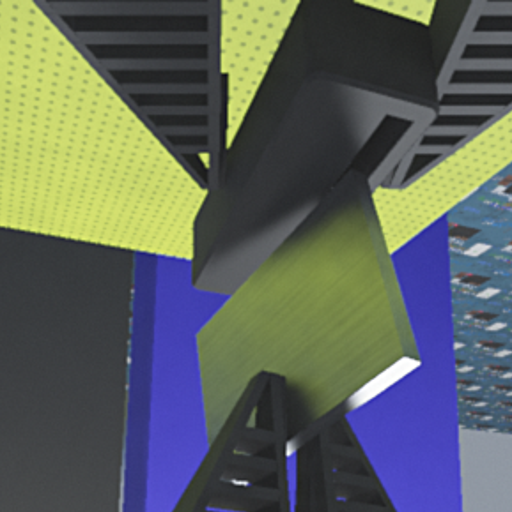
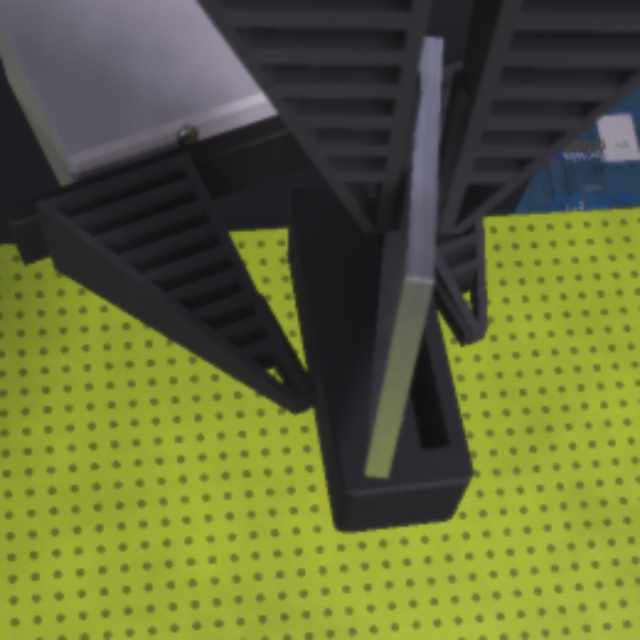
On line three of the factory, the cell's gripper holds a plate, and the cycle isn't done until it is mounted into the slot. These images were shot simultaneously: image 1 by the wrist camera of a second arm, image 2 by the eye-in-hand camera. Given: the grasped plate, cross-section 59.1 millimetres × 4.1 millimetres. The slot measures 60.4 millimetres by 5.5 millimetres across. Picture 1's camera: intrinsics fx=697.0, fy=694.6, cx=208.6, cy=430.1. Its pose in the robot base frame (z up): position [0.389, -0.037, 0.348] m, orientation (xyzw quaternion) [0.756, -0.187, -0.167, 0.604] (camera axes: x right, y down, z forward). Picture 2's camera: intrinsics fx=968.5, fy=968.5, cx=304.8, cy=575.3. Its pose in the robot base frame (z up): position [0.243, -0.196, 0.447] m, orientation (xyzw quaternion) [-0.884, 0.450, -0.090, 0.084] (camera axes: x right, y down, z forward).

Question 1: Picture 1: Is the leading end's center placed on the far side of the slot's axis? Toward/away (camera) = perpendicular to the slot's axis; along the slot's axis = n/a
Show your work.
Picture 1: leading end at (270, 264), slot at (323, 218)
Picture 2: leading end at (385, 354), slot at (407, 315)
Let g be the gap along the axis, d the offset away from picture 1's camera, and s the offset to the right in picture 1
s ≈ -12.0 mm
In picture 1 it looks 8.9 mm out along the axis: 0.81 g + 0.58 d + 0.03 s = 8.9
In picture 2 it looks -8.1 mm out along the axis: 0.59 g - 0.54 d + 0.6 s = -8.1
Solving: g = 5.7 mm, d = 7.9 mm
So: yes
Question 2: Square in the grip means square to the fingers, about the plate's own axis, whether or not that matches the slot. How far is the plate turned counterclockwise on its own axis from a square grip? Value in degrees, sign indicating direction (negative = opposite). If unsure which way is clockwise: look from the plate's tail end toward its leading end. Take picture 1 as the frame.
-6
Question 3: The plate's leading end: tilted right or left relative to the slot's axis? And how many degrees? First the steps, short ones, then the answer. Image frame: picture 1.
Leading end at (270, 264)
30 mm back along its center line: (290, 375)
If it were straight, that would be at (273, 386)
The difference has a component of 18.1 px right
At about 4.81 px/mm, that's 18.1 / 4.81 = 3.8 mm
Its tail end leans asin(3.8 / 30) = 7° that way, so its leading end points left
So: left, 7°
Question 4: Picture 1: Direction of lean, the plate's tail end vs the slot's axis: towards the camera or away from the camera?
towards
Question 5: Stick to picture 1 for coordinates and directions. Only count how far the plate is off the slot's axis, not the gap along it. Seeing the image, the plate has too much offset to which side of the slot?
The left
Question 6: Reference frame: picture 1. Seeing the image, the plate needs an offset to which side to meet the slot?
The right
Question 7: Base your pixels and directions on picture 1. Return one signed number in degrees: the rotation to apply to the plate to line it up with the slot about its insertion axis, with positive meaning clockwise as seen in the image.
-15
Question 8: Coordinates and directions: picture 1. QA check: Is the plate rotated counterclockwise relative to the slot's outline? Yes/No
No
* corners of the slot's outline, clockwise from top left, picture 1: (386, 114), (413, 121), (280, 289), (260, 285)
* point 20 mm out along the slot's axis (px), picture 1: (327, 299)
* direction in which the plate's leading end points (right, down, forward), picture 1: [-0.10, -0.87, 0.48]
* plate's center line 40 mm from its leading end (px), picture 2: (420, 173)
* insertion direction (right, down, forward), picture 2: [-0.05, 0.34, 0.94]
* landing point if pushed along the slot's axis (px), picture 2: (381, 370)
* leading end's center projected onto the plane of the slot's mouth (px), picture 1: (269, 243)
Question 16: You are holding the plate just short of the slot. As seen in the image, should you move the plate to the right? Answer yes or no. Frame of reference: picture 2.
Yes
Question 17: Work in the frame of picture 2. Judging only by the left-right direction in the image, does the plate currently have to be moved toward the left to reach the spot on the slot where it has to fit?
No
